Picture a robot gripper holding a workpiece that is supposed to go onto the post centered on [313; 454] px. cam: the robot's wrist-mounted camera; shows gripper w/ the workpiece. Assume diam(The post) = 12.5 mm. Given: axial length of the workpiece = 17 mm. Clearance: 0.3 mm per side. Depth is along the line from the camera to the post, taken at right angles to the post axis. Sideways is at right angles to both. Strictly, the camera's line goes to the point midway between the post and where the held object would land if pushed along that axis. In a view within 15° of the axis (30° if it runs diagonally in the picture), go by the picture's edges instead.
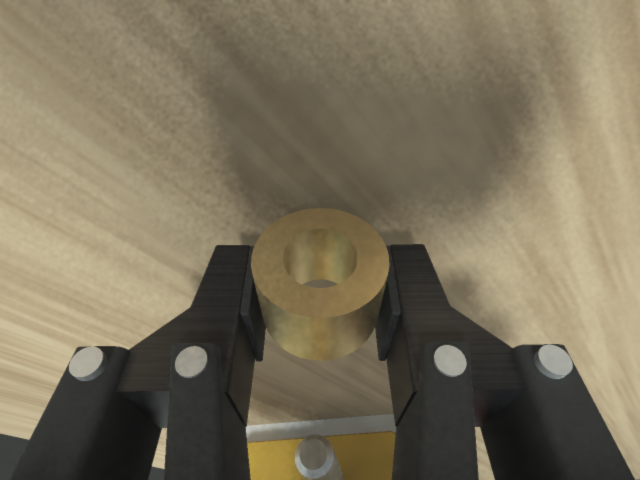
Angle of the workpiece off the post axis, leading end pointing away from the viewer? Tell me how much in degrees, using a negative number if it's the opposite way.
6
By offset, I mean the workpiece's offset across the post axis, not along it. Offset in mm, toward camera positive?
-6.5 mm
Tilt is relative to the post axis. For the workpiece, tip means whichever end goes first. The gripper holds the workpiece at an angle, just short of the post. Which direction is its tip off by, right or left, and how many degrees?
Left, 6 degrees
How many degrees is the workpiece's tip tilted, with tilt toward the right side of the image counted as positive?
-6°
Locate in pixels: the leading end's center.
[320, 305]
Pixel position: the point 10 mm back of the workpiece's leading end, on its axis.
[320, 277]
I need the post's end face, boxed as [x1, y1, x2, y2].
[299, 438, 327, 470]
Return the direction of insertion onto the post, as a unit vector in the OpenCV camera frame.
[0.14, 0.69, 0.71]
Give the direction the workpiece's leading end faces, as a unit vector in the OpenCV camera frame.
[0.00, 0.65, 0.76]
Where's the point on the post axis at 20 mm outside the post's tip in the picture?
[302, 433]
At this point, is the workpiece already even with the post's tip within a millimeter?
No
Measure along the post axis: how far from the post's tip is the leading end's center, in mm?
63.7 mm
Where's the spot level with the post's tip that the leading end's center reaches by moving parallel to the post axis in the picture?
[346, 415]
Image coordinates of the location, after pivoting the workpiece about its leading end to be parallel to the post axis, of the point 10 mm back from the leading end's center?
[313, 275]
